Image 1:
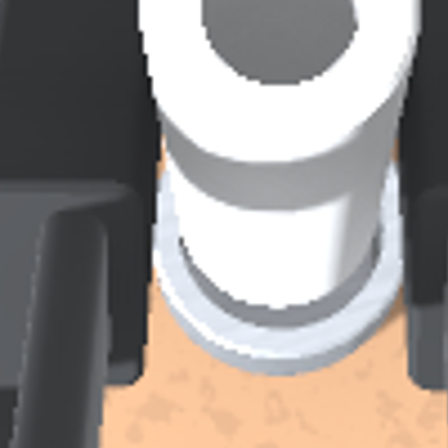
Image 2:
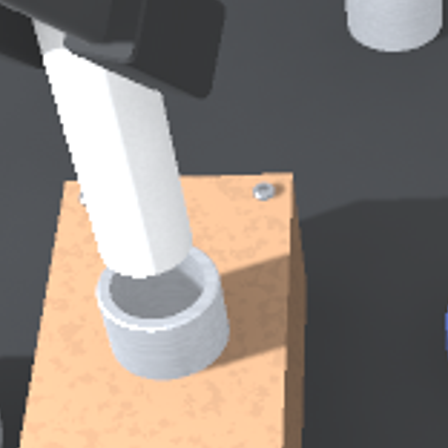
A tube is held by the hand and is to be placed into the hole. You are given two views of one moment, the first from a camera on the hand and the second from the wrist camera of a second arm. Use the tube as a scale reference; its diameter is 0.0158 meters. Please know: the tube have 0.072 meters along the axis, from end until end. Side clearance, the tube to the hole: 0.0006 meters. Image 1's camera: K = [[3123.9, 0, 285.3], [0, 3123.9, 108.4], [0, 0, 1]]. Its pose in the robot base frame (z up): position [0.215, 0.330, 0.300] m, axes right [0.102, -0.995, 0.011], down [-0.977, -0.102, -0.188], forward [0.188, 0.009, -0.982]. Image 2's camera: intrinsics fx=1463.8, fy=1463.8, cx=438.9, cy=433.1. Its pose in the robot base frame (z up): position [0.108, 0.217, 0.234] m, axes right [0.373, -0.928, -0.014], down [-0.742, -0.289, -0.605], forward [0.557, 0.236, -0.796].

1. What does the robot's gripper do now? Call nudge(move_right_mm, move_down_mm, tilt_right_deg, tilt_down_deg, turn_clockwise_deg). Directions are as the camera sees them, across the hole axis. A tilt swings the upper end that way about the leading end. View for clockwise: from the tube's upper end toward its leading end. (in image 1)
nudge(0.3, 0.1, 0, 0, 0)

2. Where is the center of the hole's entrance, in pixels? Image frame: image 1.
(281, 226)

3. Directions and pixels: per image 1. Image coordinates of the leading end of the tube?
(278, 207)

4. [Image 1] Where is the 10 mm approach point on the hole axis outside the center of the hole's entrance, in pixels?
(282, 207)

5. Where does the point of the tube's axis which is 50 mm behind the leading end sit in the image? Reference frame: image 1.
(279, 84)

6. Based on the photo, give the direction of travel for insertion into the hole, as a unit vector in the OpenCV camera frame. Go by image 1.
[-0.01, 0.19, 0.98]

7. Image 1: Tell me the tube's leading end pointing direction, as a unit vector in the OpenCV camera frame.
[0.00, 0.19, 0.98]

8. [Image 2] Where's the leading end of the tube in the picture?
(146, 243)

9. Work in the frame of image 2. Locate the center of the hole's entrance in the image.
(157, 283)

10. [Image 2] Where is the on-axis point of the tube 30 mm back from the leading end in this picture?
(111, 105)

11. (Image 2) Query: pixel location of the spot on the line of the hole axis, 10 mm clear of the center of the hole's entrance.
(147, 243)

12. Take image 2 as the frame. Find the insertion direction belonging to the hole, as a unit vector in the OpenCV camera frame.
[0.01, 0.60, 0.80]

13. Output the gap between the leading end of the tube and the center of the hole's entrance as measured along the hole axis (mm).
9.8 mm

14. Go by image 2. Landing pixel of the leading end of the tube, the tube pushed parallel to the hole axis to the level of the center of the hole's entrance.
(156, 282)

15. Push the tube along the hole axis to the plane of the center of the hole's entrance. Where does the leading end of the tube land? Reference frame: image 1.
(277, 226)
